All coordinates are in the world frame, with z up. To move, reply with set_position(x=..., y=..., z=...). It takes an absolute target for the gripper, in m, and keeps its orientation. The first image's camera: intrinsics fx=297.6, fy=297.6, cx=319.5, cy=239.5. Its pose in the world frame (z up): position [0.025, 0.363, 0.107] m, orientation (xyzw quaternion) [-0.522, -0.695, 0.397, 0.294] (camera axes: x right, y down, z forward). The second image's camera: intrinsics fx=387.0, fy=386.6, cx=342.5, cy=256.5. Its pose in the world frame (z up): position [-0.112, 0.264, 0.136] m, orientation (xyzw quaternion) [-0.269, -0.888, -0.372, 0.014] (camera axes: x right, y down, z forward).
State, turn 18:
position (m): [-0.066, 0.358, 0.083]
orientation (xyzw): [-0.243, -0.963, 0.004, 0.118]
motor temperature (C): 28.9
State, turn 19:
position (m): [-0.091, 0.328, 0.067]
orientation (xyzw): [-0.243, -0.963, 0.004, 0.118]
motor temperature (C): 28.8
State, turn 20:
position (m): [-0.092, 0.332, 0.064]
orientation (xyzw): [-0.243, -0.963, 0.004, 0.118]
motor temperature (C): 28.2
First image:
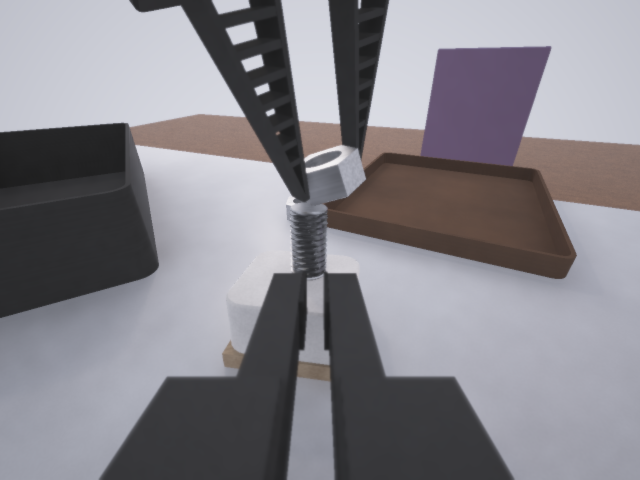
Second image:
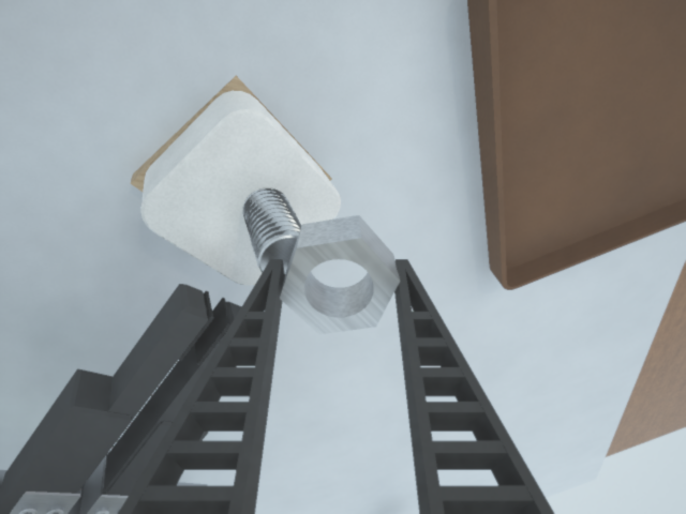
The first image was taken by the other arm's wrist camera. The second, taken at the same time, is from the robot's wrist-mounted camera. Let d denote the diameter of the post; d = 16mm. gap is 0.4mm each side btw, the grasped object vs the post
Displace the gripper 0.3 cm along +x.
set_position(x=-0.089, y=0.332, z=0.064)

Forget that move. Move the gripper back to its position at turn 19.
set_position(x=-0.091, y=0.328, z=0.067)
